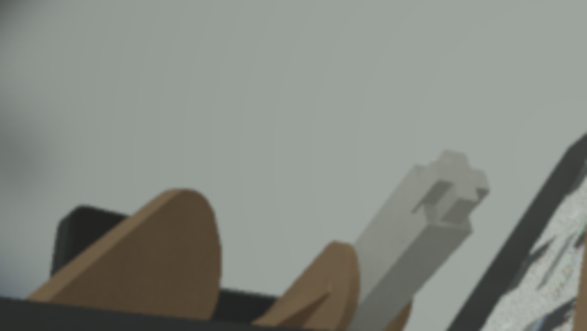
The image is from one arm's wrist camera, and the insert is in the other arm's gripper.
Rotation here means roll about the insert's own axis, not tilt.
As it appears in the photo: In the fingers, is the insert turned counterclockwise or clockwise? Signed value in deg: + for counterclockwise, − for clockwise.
0.8
